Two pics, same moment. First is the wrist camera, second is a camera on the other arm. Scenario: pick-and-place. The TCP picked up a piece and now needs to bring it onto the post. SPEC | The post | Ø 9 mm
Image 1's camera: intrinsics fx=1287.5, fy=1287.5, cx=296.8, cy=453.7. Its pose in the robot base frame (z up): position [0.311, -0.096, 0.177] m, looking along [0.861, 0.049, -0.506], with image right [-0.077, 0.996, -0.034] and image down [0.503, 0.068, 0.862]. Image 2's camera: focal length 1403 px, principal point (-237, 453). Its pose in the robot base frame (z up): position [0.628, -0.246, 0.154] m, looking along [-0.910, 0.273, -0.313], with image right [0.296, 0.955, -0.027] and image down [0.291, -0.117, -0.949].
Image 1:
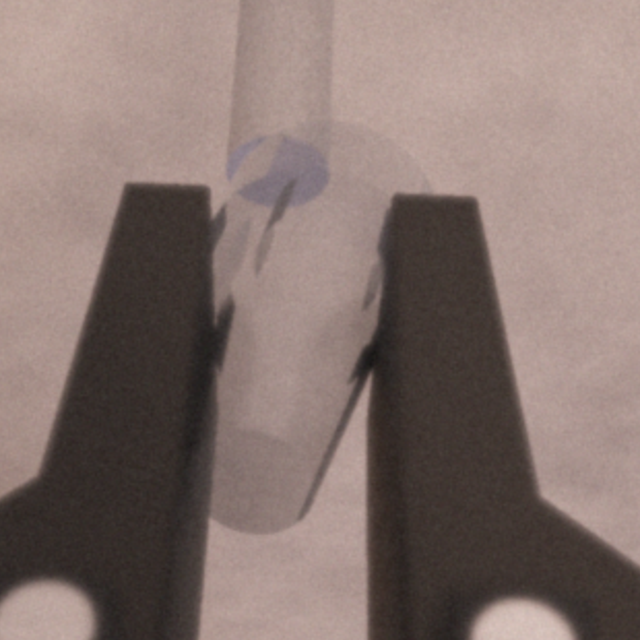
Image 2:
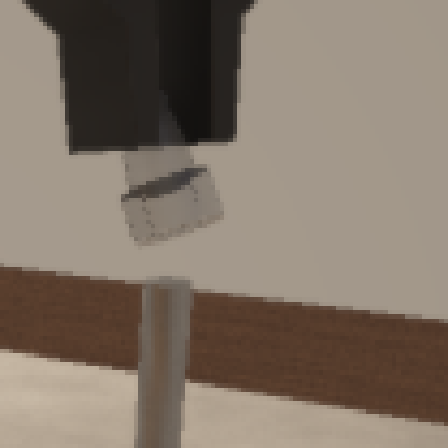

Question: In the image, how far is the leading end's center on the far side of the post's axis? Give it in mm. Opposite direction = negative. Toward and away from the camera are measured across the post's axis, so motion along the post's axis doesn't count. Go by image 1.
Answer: -3.7

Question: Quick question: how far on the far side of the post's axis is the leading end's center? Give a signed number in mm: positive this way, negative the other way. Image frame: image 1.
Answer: -3.7

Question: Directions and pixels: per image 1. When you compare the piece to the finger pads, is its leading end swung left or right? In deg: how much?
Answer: right, 7.6°

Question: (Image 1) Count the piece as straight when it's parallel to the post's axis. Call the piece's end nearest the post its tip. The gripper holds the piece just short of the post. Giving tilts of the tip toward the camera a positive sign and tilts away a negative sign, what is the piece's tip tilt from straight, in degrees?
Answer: -24.9°

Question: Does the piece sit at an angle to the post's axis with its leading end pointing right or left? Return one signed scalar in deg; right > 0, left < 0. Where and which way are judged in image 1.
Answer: 7.5

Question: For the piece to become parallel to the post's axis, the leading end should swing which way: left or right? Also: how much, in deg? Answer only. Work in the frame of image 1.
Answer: left, 7.5°
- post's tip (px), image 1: (277, 173)
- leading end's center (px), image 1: (331, 224)
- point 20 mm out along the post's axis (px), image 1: (267, 362)
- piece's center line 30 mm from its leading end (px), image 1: (269, 423)
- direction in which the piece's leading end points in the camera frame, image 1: [0.15, -0.56, 0.82]
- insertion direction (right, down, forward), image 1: [0.03, -0.86, 0.51]
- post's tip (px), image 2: (167, 281)
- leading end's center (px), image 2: (179, 231)
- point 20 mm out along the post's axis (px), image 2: (174, 176)
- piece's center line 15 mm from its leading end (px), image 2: (156, 158)
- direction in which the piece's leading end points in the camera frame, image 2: [0.29, 0.96, -0.05]
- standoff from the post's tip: 8.7 mm
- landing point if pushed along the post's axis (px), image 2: (176, 275)
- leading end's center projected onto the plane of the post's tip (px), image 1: (334, 145)
